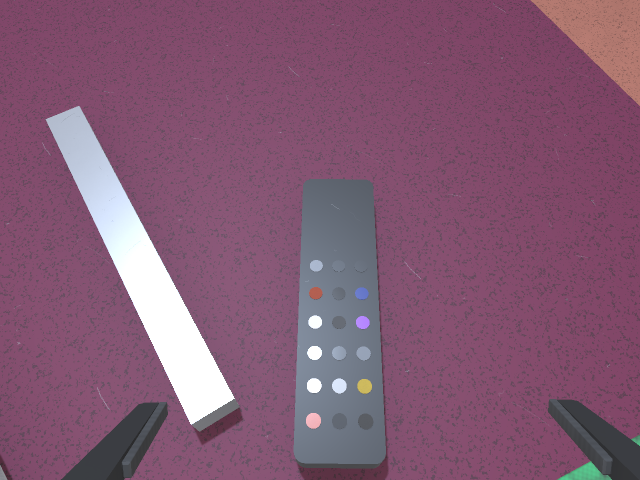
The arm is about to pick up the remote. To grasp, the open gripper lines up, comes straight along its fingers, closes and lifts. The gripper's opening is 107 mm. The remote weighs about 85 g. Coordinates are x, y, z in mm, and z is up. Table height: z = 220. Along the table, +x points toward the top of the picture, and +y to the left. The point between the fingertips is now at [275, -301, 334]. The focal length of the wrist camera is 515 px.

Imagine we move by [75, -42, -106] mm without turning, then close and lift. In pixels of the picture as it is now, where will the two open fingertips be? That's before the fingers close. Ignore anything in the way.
[318, 306] and [519, 305]

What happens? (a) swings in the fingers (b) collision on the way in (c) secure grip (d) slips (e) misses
b

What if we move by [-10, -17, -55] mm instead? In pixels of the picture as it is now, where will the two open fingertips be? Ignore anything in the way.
[248, 468] and [541, 466]

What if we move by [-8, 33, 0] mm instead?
[43, 439] and [433, 436]
